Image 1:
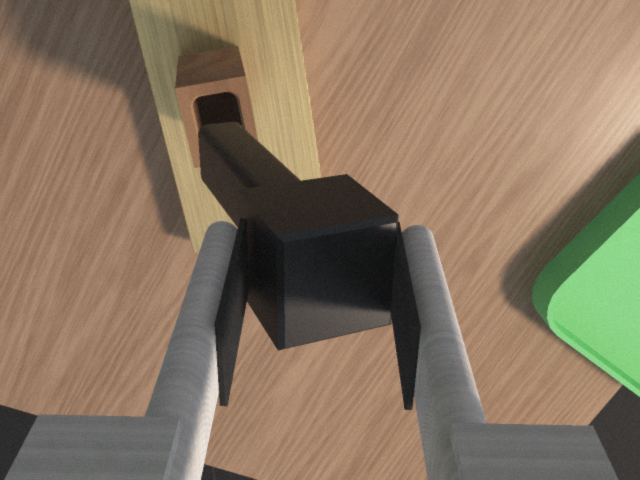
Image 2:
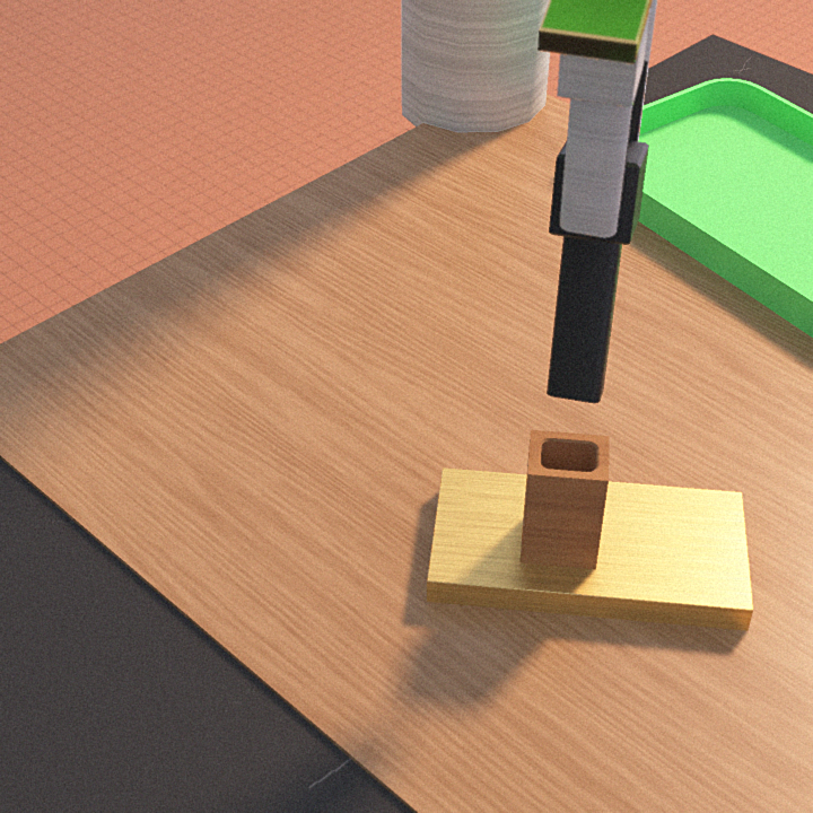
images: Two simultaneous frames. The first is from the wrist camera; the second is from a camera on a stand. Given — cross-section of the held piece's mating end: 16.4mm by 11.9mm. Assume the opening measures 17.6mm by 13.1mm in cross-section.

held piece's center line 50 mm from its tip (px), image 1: (287, 227)
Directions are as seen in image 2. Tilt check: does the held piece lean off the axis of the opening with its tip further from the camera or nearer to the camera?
nearer
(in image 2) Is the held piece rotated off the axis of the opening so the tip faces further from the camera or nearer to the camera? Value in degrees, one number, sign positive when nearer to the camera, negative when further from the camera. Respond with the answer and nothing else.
14.1
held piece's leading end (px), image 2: (575, 391)
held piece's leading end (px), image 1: (221, 153)
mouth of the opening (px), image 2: (568, 454)
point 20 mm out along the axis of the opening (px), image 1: (221, 145)
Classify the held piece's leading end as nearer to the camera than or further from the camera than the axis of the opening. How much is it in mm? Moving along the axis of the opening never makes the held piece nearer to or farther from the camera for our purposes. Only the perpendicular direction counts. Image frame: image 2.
0 mm
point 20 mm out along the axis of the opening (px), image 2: (574, 407)
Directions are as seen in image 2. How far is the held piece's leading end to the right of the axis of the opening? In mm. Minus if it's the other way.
0
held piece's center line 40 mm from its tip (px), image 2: (589, 269)
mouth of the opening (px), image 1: (219, 123)
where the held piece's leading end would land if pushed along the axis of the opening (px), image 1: (218, 122)
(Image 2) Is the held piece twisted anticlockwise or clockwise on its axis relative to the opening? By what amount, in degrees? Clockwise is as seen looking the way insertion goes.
clockwise, 8.9°
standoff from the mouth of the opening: 27 mm
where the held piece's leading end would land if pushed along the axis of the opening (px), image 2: (567, 455)
